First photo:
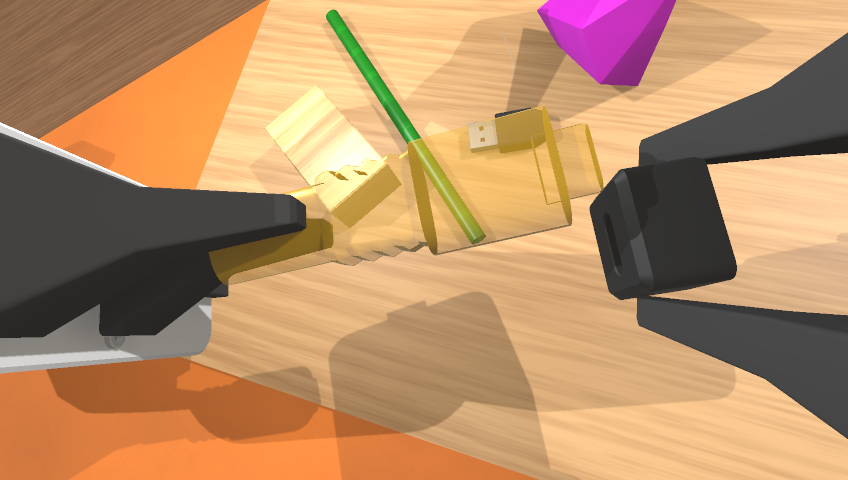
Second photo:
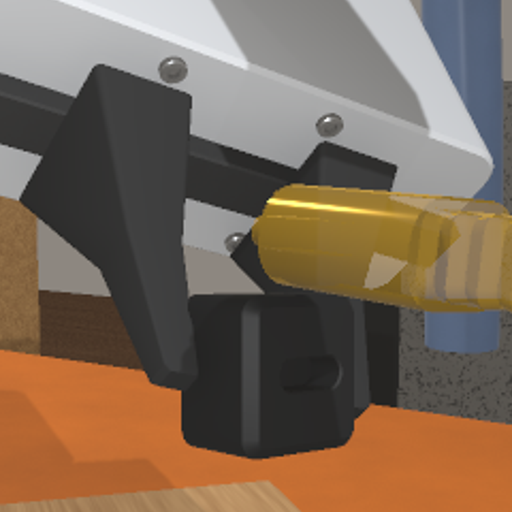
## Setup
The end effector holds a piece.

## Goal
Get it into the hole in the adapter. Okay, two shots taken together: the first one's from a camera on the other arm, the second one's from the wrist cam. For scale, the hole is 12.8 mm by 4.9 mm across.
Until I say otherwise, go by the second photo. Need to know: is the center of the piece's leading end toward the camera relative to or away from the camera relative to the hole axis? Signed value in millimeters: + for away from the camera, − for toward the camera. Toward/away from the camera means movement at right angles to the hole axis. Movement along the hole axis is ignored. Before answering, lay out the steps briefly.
The second photo: tip at [282, 232], hole at [311, 374]
The first photo: tip at [594, 156], hole at [612, 243]
Let g be the gap along the axis, d the offset away from the second photo's camera, and s the offset downward in the second photo
s ≈ -20.4 mm
In the second photo it looks -6.0 mm out along the axis: 0.72 g + 0.7 d + 0.06 s = -6.0
In the first photo it looks -14.9 mm across the axis (down is positive): 1.0 d + 0.1 s = -14.9
Solving: g = 5.9 mm, d = -12.9 mm
So: -12.9

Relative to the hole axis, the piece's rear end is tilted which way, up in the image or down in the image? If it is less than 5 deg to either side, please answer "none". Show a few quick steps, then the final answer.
Tip at [282, 232]
30 mm back along its center line: [464, 255]
If it were straight, that would be at [461, 223]
The difference has a component of 31.4 px down in the image
At about 8.58 px/mm, that's 31.4 / 8.58 = 3.7 mm
Its rear end leans asin(3.7 / 30) = 7° that way, so its tip points up in the image
So: down

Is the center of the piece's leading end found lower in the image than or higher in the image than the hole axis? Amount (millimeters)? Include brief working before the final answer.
Tip at [282, 232], hole at [311, 374]
Gap along the axis ≈ 6.0 mm
Pushed straight in, it lands at [252, 233]
Its miss has a component of 138.3 px up in the image
Scale that way ≈ 6.76 px/mm
Offset = 138.3 / 6.76 = 20.5 mm
So: higher, 20.5 mm

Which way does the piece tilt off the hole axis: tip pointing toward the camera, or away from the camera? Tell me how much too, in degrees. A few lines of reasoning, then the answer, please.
Tip at [282, 232]
30 mm back along its center line: [464, 255]
If it were straight, that would be at [461, 223]
The difference has a component of 5.0 px away from the camera
At about 5.31 px/mm, that's 5.0 / 5.31 = 0.9 mm
Its rear end leans asin(0.9 / 30) = 2° that way, so its tip points toward the camera
So: toward, 2 deg
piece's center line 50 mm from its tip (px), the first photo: [321, 223]
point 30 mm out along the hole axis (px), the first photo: [467, 268]
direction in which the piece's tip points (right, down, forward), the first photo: [0.96, -0.22, -0.19]
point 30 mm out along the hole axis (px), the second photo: [479, 392]
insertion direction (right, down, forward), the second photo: [-0.62, 0.00, 0.79]
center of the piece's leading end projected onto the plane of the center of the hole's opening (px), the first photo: [630, 150]

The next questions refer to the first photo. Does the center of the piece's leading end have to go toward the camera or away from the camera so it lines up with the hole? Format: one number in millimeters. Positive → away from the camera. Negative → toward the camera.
17.8

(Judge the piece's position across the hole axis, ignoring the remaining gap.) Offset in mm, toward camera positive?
17.8 mm
